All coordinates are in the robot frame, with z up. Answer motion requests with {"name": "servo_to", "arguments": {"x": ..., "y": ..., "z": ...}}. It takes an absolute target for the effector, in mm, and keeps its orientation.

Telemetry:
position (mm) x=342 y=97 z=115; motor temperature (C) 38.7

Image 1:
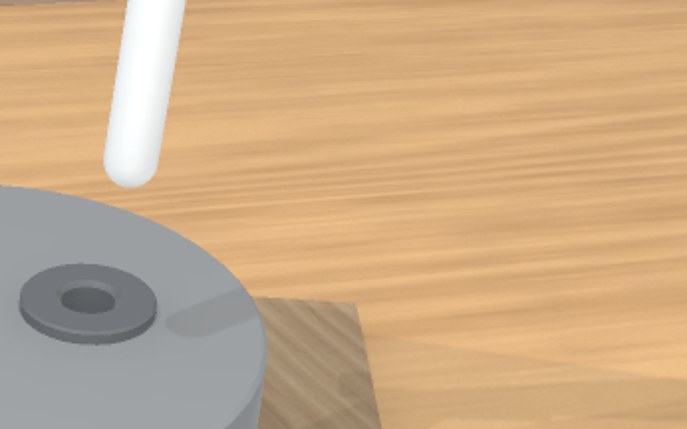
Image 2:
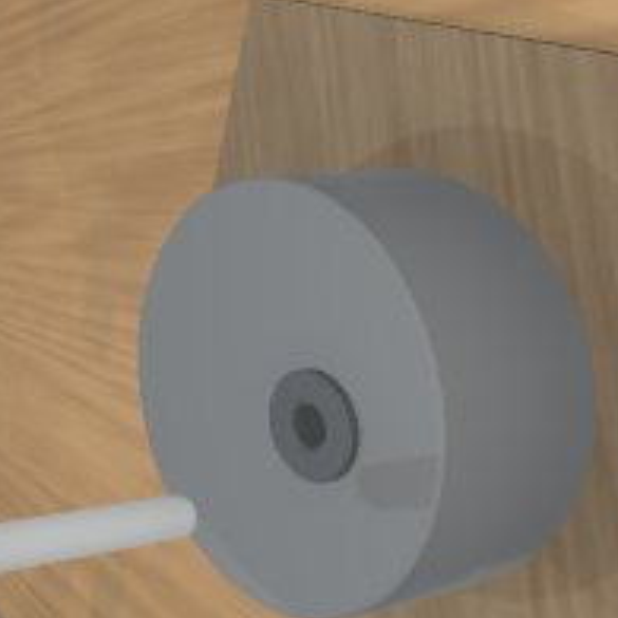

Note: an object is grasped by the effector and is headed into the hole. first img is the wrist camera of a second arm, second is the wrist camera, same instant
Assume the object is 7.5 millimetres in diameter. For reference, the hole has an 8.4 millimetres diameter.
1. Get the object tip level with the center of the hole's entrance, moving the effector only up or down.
{"name": "servo_to", "arguments": {"x": 342, "y": 97, "z": 90}}

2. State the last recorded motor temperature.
38.7 C

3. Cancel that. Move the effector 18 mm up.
{"name": "servo_to", "arguments": {"x": 342, "y": 97, "z": 133}}
